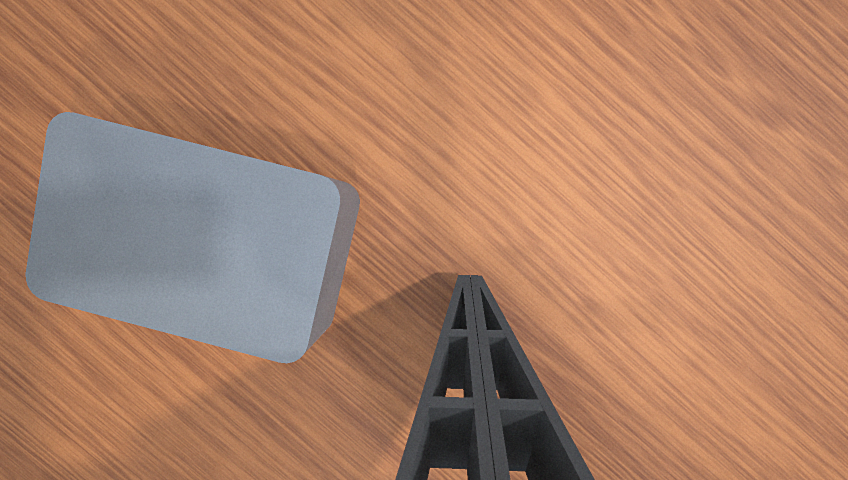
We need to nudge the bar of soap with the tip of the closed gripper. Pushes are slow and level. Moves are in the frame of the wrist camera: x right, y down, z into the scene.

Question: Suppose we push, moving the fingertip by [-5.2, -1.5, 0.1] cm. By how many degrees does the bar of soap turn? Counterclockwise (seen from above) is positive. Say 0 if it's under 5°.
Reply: 0

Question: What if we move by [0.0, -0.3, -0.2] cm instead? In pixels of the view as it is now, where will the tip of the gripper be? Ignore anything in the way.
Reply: [469, 287]

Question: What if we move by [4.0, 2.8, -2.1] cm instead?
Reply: [625, 412]

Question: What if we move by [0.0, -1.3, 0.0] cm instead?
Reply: [468, 255]

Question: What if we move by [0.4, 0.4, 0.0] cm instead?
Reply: [481, 307]
